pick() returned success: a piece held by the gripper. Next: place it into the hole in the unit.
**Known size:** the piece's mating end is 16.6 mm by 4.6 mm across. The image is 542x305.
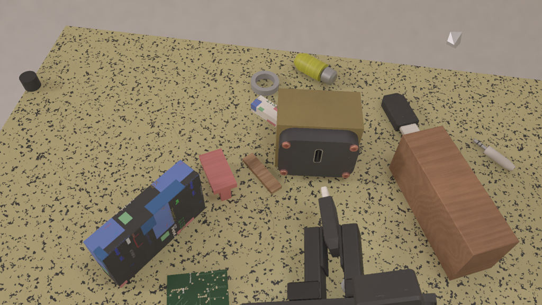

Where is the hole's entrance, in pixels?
[317, 156]
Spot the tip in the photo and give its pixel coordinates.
[325, 191]
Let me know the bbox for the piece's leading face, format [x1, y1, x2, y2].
[320, 185, 330, 197]
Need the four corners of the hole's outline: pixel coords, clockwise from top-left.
[315, 149], [322, 150], [320, 162], [313, 162]
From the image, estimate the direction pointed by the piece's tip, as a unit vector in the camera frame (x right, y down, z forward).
[-0.08, -0.81, 0.59]
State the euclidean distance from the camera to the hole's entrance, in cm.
37.4 cm
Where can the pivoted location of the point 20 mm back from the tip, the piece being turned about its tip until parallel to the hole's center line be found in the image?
[326, 215]
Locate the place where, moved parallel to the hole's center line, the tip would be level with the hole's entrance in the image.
[324, 155]
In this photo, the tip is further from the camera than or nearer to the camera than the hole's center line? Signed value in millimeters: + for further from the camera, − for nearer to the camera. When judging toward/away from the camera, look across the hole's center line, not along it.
-1
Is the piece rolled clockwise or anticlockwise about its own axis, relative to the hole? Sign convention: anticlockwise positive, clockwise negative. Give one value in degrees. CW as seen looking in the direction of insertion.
18
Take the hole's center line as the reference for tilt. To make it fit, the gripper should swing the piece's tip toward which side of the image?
Right
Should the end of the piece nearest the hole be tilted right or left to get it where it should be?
right
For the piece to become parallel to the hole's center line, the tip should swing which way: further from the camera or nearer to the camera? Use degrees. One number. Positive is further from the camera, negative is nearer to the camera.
1
